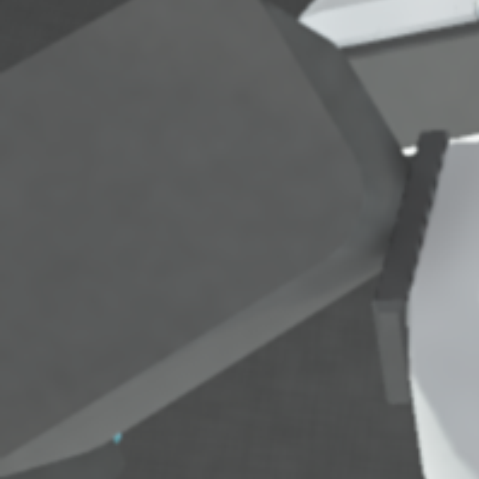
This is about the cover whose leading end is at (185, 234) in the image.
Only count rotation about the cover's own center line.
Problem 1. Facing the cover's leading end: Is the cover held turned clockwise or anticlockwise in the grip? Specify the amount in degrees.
31° clockwise
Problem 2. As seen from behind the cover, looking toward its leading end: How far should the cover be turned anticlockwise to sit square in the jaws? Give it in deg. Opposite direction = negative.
-31
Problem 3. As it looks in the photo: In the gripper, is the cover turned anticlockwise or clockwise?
Anticlockwise
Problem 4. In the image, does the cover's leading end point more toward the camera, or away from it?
Away
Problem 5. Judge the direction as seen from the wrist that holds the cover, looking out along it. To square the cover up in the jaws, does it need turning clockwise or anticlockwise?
Clockwise
